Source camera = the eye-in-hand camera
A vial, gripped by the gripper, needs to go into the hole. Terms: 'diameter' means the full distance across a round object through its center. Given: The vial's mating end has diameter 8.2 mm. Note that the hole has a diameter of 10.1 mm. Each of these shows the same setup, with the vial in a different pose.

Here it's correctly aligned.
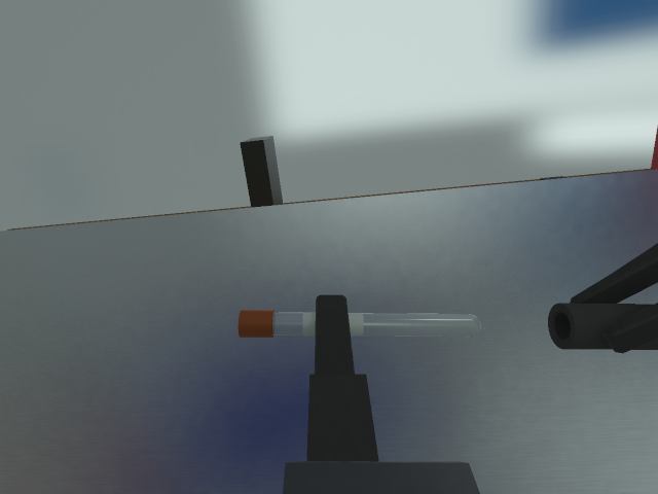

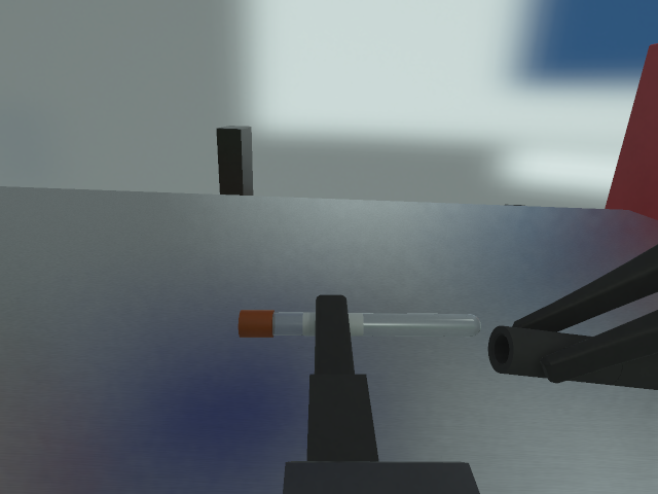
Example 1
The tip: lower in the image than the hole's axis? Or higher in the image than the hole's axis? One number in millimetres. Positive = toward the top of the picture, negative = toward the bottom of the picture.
7.6

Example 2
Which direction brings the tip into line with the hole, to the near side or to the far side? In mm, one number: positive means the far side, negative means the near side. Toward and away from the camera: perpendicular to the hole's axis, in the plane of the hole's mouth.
-3.8

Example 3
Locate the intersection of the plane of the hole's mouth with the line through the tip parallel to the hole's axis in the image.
(495, 327)

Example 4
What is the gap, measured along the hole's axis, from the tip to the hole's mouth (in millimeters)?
5.9

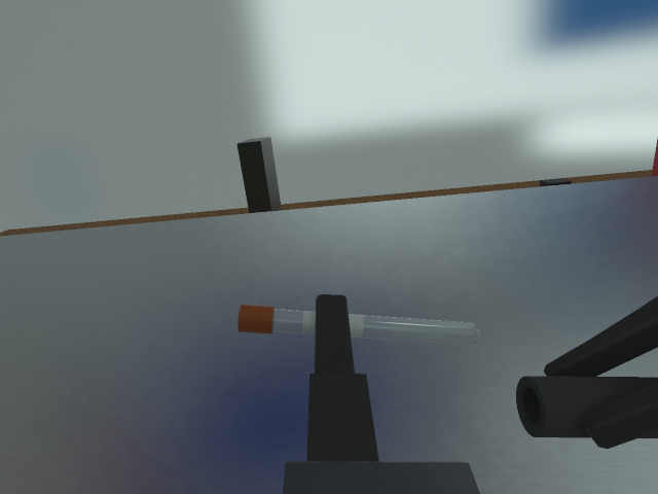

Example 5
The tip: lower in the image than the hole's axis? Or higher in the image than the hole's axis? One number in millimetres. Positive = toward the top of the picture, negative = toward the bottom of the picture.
22.1

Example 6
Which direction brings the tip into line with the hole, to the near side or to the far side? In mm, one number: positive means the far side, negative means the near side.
-26.2

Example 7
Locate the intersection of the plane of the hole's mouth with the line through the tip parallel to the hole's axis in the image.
(485, 334)

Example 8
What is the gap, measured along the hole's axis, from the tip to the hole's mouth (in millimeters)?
2.7

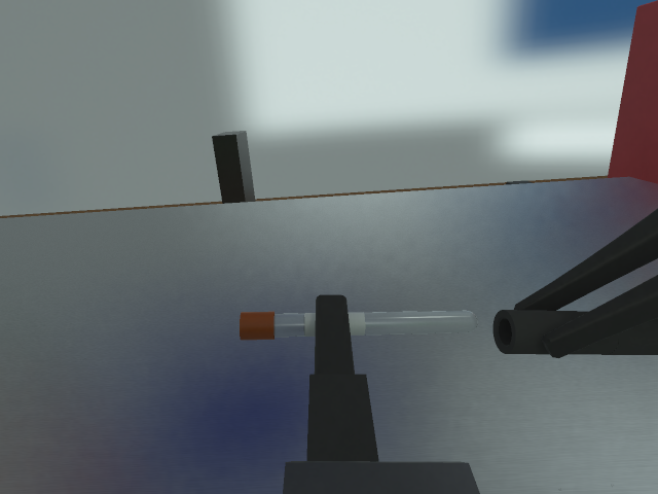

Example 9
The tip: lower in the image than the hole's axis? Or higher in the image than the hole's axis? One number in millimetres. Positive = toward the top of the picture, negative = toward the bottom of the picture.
3.7

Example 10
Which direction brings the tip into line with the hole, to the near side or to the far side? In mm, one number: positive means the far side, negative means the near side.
2.5

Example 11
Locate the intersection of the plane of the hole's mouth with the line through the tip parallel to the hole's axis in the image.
(506, 321)

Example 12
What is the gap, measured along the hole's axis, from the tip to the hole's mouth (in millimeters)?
11.7

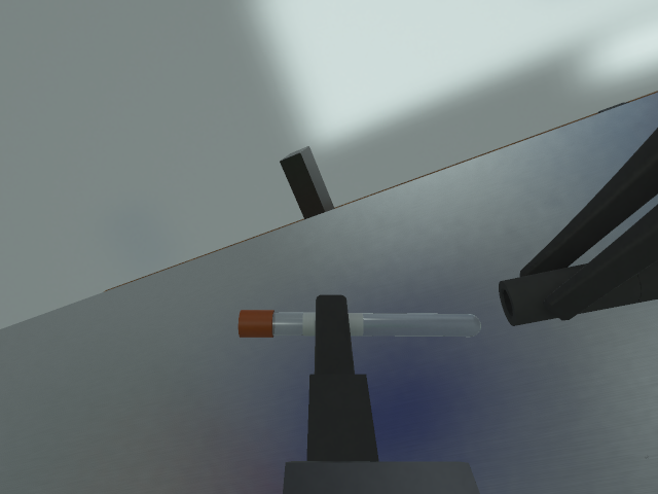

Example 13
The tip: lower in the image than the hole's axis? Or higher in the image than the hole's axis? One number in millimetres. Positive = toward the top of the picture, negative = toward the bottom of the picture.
-5.8

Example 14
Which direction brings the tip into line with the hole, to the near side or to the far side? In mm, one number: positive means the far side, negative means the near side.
-1.2

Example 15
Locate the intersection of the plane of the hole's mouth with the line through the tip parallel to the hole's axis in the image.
(510, 319)

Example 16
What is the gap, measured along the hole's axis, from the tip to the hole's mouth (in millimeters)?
10.8
